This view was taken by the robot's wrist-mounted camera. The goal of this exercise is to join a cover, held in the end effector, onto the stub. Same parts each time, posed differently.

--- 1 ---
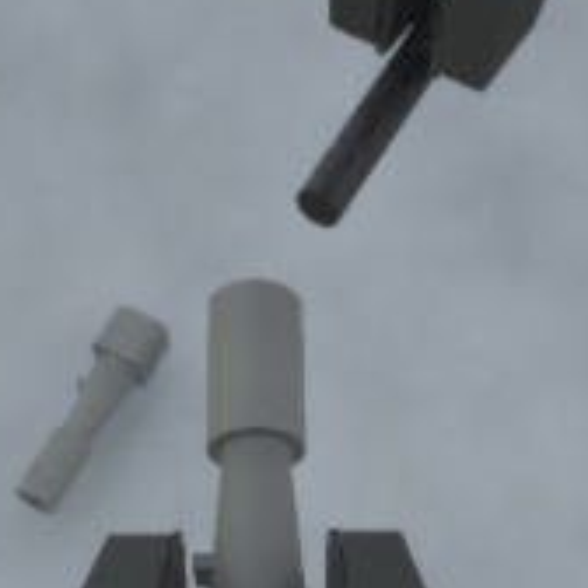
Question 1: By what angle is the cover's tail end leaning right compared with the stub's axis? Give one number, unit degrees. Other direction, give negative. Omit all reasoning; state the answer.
28
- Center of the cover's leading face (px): (255, 305)
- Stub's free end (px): (317, 208)

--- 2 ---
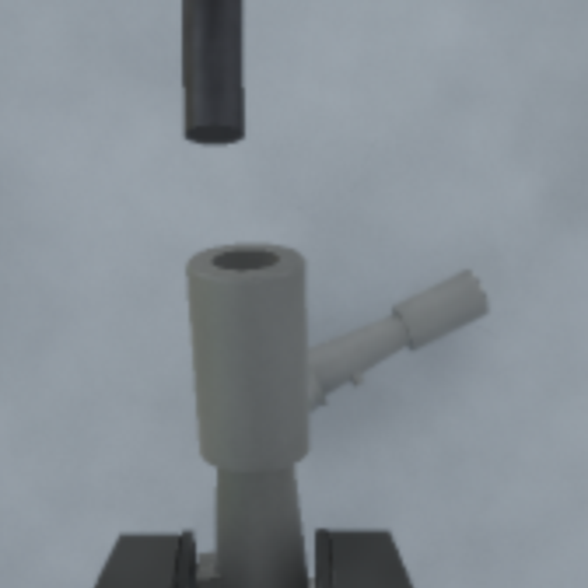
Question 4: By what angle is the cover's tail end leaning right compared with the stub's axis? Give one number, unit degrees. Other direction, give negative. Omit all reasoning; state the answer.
2
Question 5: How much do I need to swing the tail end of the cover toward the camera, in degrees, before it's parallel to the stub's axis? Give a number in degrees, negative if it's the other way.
30
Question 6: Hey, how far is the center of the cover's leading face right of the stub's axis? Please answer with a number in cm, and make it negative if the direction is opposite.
0.27
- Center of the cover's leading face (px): (245, 259)
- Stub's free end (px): (214, 135)

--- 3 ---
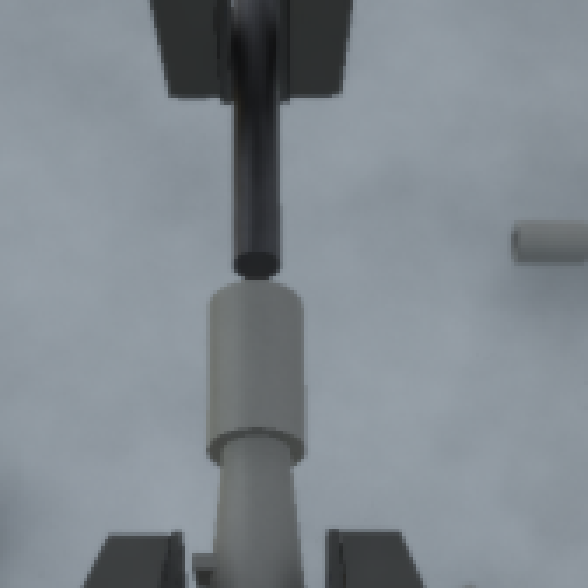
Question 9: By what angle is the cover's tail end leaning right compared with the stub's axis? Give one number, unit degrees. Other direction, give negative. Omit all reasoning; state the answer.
0
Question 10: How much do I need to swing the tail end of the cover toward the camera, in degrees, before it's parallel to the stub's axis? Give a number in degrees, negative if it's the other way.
0
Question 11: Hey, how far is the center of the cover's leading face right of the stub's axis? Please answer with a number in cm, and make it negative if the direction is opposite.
-0.01
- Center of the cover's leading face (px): (256, 306)
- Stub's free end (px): (257, 266)

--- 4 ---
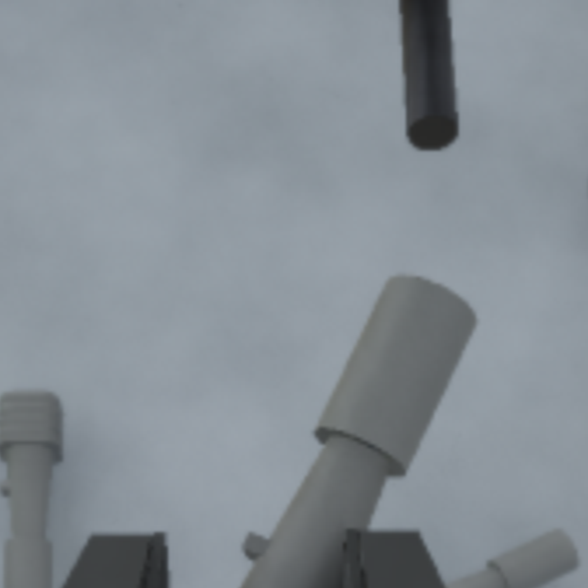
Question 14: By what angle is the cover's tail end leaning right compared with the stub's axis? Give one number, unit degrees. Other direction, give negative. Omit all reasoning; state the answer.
-28
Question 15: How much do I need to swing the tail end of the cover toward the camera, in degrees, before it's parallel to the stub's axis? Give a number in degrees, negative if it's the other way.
8
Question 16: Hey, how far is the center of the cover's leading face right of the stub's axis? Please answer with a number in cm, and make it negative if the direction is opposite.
-0.12
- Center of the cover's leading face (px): (432, 301)
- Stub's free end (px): (432, 133)

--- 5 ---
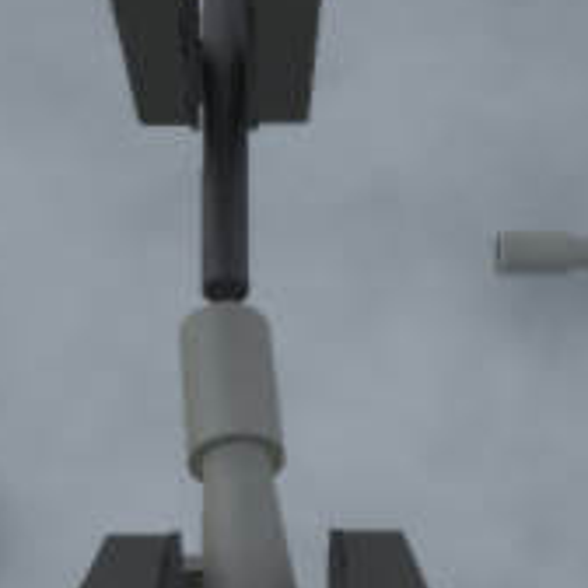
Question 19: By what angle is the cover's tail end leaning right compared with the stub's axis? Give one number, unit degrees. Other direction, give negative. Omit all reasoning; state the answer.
4
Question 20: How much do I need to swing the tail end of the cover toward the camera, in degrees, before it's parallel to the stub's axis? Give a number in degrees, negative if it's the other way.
-8
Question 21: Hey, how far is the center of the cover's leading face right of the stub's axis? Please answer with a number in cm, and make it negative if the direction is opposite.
-0.01
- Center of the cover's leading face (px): (224, 331)
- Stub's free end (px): (225, 291)

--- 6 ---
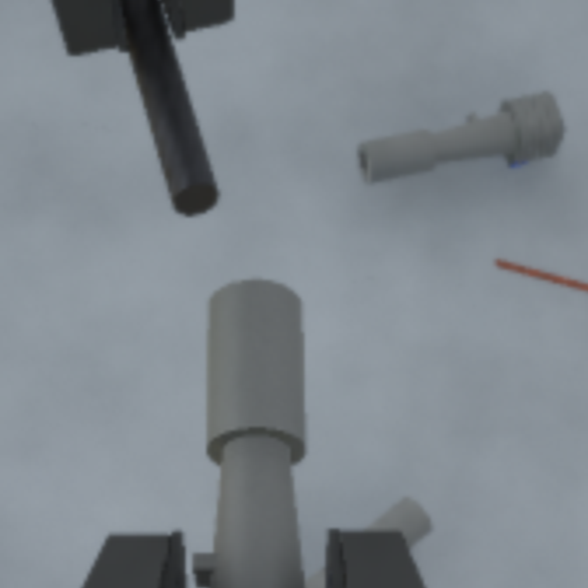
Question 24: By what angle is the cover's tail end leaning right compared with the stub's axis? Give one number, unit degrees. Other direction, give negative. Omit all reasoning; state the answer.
-14
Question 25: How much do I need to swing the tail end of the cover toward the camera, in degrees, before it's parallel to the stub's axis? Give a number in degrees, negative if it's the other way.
-3
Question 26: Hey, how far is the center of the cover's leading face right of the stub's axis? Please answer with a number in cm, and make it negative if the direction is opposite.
0.30
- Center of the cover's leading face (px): (255, 305)
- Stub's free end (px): (196, 200)

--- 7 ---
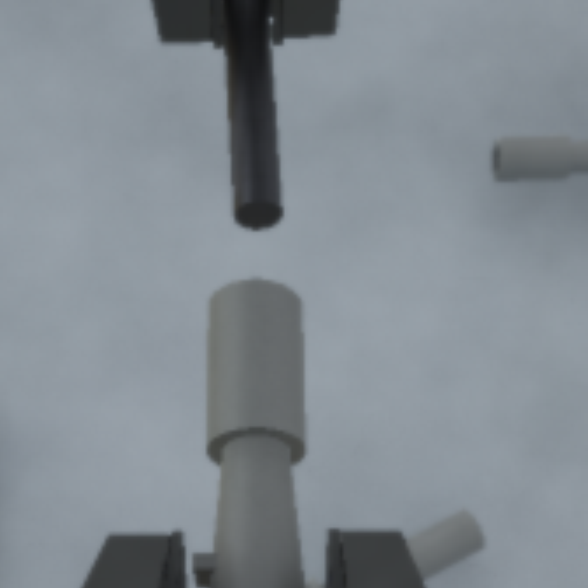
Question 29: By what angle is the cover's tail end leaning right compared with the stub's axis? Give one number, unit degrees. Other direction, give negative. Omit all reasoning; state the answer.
-2
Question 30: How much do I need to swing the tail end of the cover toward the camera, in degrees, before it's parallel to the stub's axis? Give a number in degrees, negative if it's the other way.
-4
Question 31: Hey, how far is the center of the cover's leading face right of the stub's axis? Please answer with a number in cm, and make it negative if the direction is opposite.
-0.10
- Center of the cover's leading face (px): (255, 305)
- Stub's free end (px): (258, 216)

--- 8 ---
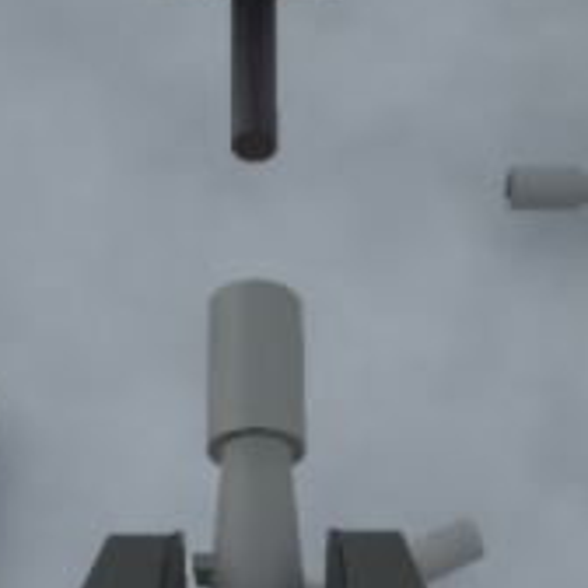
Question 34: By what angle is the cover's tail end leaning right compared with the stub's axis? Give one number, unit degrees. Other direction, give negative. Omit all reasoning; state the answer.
0
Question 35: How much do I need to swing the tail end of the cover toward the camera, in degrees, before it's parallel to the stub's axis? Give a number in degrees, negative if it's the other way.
0
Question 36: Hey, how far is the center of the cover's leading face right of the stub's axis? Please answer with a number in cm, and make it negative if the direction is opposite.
0.00
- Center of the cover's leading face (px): (255, 305)
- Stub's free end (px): (254, 146)
